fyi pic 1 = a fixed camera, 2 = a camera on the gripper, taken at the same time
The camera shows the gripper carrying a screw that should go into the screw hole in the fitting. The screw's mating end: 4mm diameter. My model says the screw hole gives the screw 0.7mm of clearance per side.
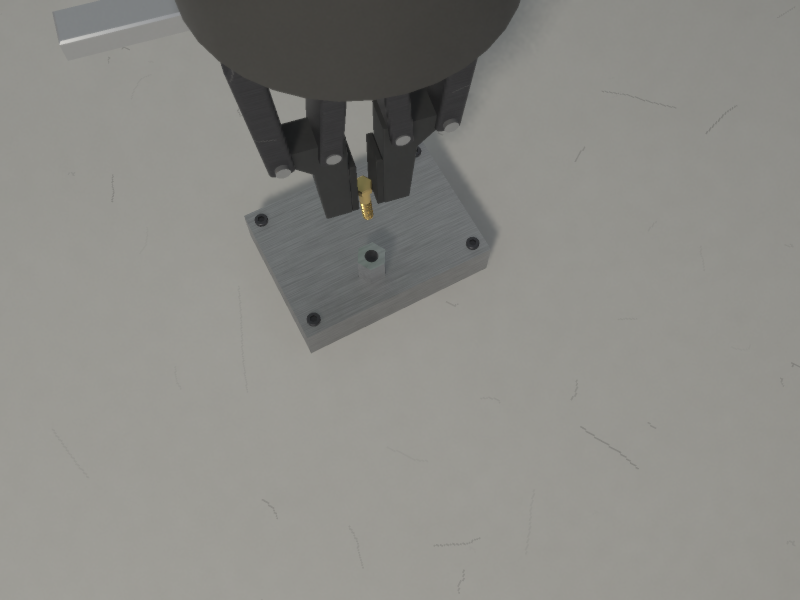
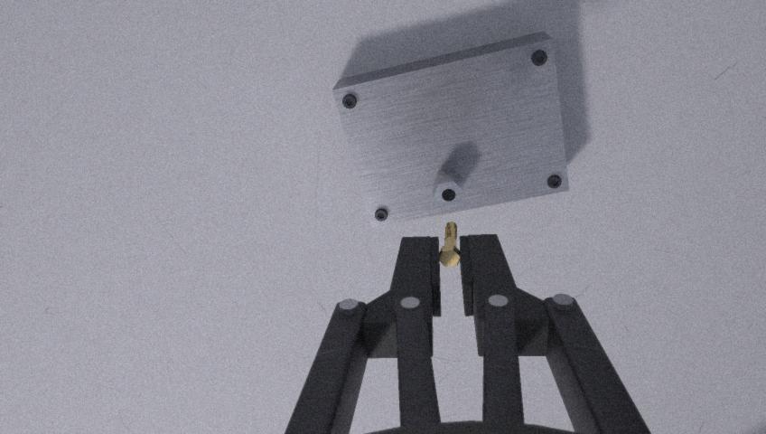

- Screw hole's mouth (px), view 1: [371, 256]
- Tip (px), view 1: [368, 215]
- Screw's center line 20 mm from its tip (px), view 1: [362, 186]
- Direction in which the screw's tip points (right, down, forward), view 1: [0.05, 0.39, 0.92]
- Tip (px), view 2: [451, 226]
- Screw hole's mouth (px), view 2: [448, 195]
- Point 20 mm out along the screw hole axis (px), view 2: [450, 218]
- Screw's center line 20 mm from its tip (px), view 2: [449, 256]
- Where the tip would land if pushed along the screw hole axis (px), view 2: [448, 190]
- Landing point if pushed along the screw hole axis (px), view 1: [370, 251]
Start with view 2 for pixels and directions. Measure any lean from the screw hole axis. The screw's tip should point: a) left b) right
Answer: a
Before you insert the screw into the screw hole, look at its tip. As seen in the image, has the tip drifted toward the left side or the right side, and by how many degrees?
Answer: The right side, 3.3 degrees
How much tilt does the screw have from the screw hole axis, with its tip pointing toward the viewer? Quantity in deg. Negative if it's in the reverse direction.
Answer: -1.3
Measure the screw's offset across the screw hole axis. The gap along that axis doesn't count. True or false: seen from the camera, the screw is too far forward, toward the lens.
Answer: True
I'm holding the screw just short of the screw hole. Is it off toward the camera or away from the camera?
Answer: It's off toward the camera.
